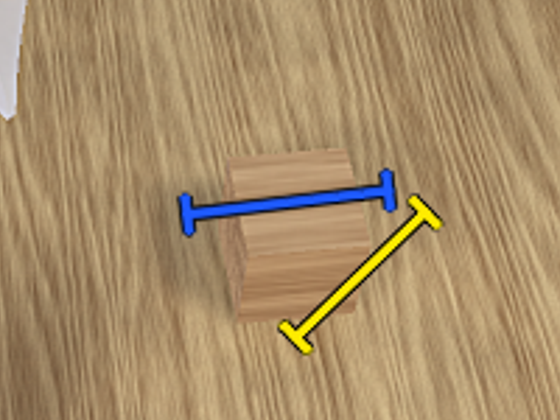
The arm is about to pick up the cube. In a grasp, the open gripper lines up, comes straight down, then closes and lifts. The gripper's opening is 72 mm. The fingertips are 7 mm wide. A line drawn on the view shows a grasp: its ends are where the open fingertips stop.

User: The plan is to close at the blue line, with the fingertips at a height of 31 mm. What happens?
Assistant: It's held firmly, and lifts cleanly.
